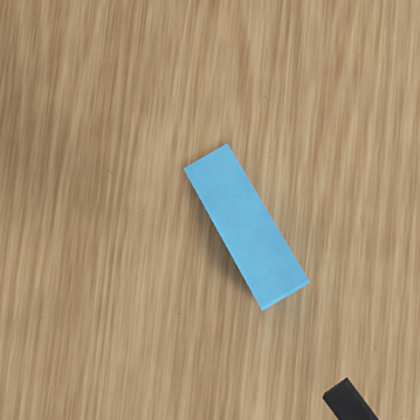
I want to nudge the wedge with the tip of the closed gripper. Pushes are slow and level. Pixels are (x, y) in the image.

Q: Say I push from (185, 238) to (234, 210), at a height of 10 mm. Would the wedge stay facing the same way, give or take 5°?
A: No
